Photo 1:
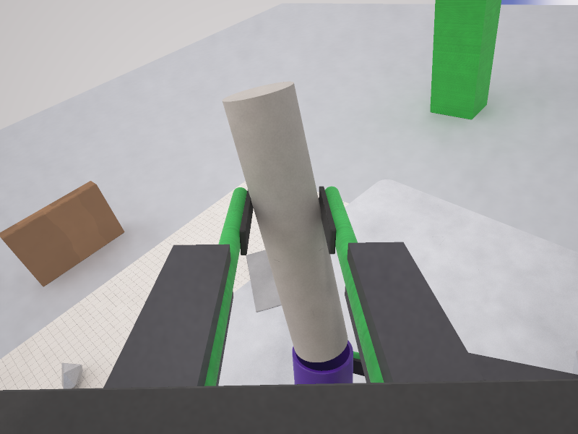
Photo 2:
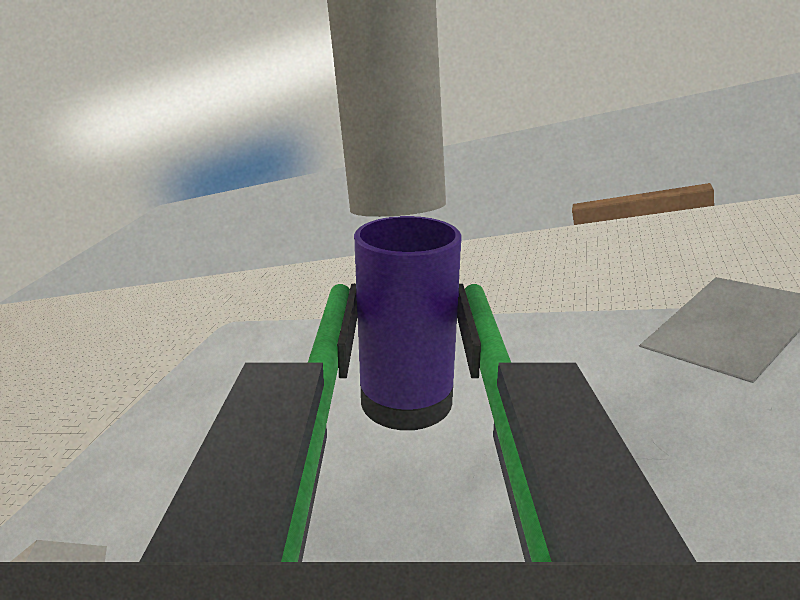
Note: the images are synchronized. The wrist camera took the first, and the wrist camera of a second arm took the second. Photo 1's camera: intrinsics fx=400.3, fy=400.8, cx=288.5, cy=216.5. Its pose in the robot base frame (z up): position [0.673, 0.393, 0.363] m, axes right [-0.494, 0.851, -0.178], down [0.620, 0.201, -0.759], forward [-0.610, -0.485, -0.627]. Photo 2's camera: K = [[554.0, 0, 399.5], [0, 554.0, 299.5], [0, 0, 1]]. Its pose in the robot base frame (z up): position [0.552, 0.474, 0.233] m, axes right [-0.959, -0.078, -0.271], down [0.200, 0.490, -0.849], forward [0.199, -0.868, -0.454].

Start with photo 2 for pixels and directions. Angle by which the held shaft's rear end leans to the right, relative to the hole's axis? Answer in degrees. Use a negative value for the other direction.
-5
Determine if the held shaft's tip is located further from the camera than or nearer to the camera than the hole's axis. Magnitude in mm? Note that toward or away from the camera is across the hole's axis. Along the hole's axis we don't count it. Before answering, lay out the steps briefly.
Photo 2: leading end at [398, 206], hole at [407, 233]
Photo 1: leading end at [320, 341], hole at [322, 349]
Let g be the gap along the axis, d the offset away from photo 2's camera, and s the offset to the right in photo 2
s ≈ -2.9 mm
In photo 2 it looks 7.7 mm out along the axis: 0.93 g + 0.36 d = 7.7
In photo 1 it looks -0.7 mm across the axis (right is positive): -0.91 d + 0.42 s = -0.7
Solving: g = 8.5 mm, d = -0.6 mm
Answer: Nearer, 0.6 mm
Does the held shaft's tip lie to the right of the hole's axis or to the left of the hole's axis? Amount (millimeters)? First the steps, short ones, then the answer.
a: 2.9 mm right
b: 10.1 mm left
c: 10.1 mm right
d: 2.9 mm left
Leading end at [398, 206], hole at [407, 233]
Gap along the axis ≈ 8.5 mm
Pushed straight in, it lands at [398, 233]
Its miss has a component of 9.7 px to the left
Scale that way ≈ 3.35 px/mm
Offset = 9.7 / 3.35 = 2.9 mm
Answer: d
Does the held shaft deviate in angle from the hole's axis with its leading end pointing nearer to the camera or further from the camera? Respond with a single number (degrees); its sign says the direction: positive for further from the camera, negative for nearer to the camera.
-8
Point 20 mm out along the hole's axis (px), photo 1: [321, 319]
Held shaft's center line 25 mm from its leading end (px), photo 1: [310, 302]
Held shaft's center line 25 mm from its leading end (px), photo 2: [390, 116]
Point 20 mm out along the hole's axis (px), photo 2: [408, 166]
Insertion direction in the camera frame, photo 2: [0.00, 0.89, 0.46]
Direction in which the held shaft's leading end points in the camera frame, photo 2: [0.08, 0.94, 0.34]
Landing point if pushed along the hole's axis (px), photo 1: [321, 353]
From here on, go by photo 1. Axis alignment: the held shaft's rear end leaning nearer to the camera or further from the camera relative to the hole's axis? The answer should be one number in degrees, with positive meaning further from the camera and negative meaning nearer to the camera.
-1
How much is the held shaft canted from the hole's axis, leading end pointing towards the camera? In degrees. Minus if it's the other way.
-1
